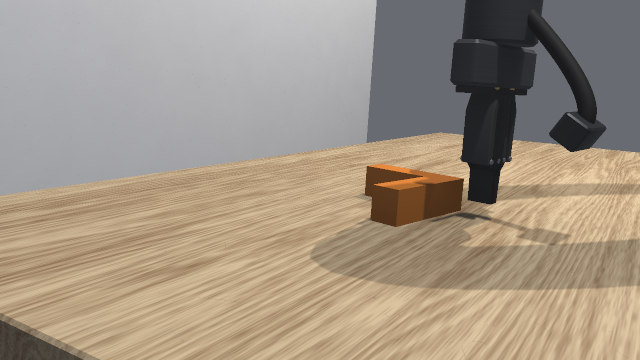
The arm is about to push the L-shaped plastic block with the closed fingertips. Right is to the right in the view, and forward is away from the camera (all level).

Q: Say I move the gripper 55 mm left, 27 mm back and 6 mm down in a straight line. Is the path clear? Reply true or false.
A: false
